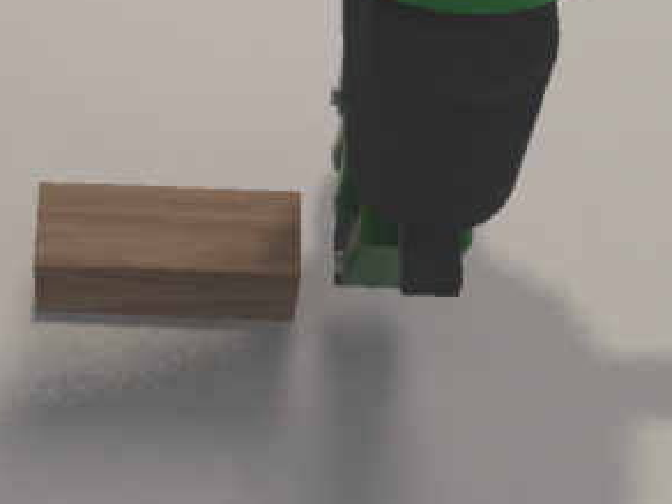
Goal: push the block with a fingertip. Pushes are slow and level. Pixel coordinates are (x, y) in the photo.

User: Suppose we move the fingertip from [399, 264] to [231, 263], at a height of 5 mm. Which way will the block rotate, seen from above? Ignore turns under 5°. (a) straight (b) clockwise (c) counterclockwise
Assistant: a
